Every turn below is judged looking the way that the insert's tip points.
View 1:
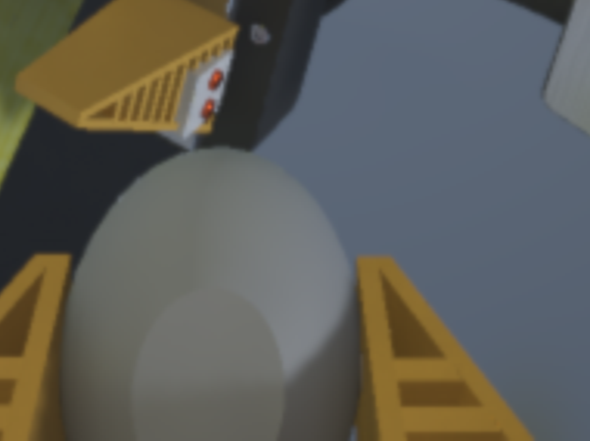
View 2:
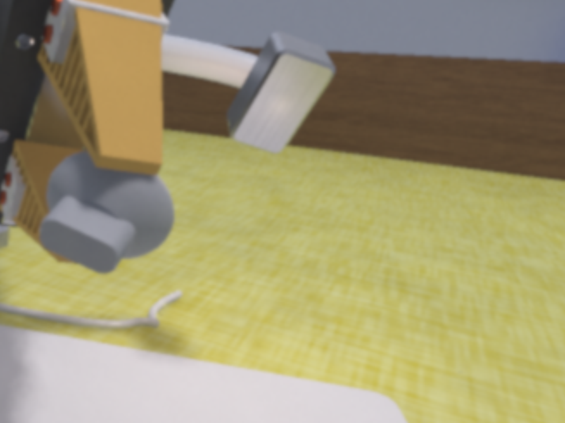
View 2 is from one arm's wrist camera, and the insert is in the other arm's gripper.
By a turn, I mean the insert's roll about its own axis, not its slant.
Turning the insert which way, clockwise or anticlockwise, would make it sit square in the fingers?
anticlockwise
